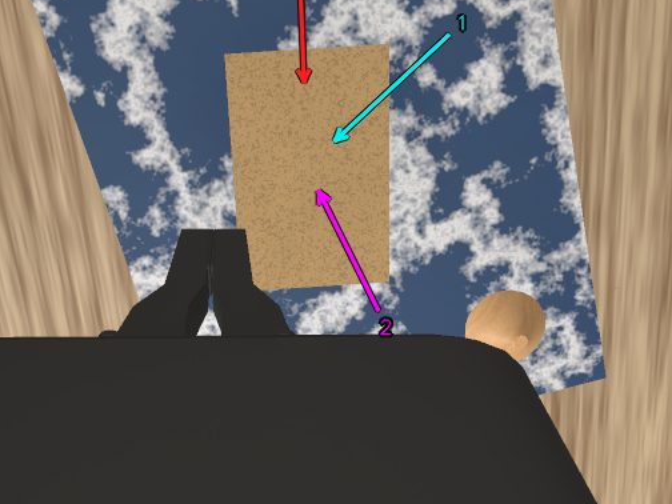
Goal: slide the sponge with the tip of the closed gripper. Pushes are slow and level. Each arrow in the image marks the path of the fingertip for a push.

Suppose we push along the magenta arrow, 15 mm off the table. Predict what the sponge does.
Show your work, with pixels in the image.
The push goes from (378, 309) to (319, 191).
In the image, it goes mostly up.
The center of mass is at (307, 169).
The push's line passes through the center of mass.
Pushing up, through the center of mass, slides it with almost no turn.
Answer: It slides along with almost no turn.
